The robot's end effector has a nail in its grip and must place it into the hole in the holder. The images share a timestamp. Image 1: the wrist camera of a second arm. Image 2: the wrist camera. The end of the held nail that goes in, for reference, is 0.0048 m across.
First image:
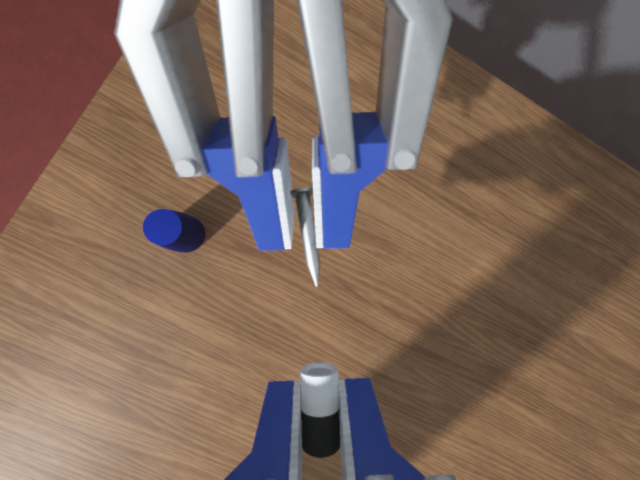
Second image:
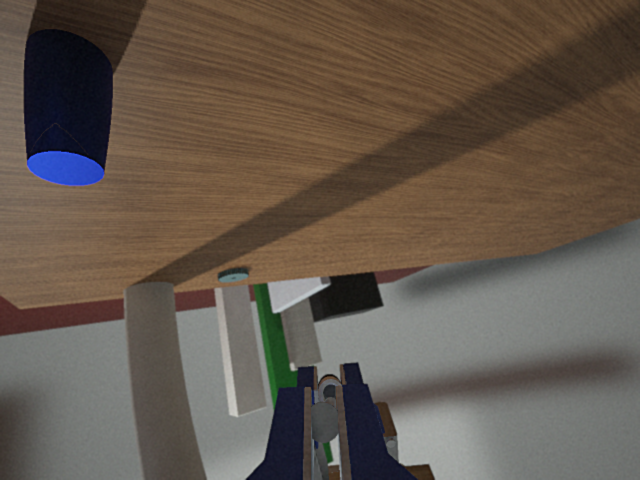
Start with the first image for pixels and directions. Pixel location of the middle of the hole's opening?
[319, 369]

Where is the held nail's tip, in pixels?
[316, 286]

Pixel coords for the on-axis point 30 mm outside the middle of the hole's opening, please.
[316, 275]

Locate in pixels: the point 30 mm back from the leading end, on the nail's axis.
[302, 196]

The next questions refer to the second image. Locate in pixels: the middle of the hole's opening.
[331, 393]

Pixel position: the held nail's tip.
[332, 400]

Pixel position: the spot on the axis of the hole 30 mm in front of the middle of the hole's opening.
[333, 406]

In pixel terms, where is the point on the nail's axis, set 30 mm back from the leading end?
[323, 420]

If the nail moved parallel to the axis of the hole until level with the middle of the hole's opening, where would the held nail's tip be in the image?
[330, 389]

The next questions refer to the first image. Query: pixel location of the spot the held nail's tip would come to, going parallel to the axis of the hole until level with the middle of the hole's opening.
[319, 367]

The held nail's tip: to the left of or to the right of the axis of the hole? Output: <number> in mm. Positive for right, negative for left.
0.1

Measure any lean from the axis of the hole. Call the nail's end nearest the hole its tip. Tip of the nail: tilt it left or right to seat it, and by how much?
Left by 7.4°

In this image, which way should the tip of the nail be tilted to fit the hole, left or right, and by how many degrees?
Left, 7.4 degrees

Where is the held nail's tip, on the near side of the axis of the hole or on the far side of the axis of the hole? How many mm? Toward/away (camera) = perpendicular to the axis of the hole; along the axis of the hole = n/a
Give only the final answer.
Far side, 1.6 mm

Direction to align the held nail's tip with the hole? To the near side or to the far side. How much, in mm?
Near side, 1.6 mm
